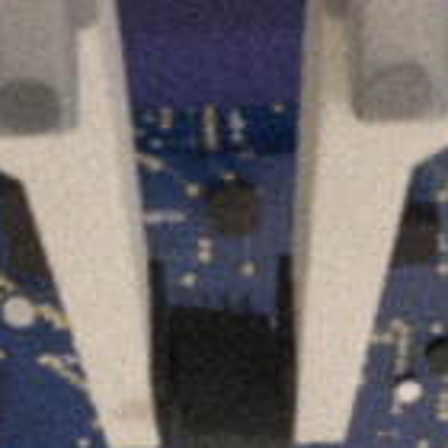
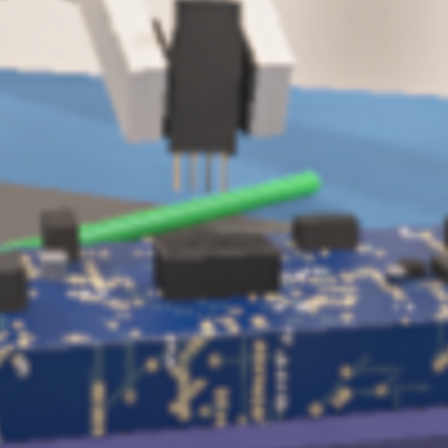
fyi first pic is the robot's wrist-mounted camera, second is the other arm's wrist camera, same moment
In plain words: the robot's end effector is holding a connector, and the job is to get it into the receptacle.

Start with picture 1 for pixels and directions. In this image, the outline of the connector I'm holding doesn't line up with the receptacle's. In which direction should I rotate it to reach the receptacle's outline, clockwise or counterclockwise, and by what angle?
Counterclockwise, 10°.
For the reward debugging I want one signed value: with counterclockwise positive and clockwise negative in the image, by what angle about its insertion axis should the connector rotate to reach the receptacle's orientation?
10°
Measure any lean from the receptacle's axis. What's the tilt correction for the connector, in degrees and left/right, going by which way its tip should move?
2° right
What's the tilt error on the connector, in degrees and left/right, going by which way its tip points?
2° left
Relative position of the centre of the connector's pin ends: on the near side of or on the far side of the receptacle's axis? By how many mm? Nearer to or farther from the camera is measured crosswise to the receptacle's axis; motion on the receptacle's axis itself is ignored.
near side, 16.9 mm
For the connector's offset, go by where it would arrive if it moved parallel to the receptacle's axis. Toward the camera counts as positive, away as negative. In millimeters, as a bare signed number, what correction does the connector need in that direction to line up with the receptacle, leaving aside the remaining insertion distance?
-16.9
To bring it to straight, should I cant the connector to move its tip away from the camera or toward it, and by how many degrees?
Tip toward the camera, 2°
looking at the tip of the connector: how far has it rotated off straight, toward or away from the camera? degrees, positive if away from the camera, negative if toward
+2°
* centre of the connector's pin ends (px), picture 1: (213, 294)
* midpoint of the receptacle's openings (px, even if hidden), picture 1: (207, 395)
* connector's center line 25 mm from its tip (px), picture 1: (229, 414)
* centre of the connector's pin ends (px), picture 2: (199, 191)
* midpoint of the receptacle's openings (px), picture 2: (216, 243)
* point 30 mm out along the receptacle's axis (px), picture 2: (218, 46)
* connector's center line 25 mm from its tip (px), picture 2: (206, 36)
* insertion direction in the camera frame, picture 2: [-0.01, 0.97, 0.24]
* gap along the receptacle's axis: 3.9 mm
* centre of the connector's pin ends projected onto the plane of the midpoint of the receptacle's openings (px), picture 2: (199, 214)
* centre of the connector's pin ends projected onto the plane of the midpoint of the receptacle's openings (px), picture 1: (213, 277)
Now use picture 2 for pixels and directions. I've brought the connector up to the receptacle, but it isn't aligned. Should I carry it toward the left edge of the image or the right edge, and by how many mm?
The right edge, 2.6 mm
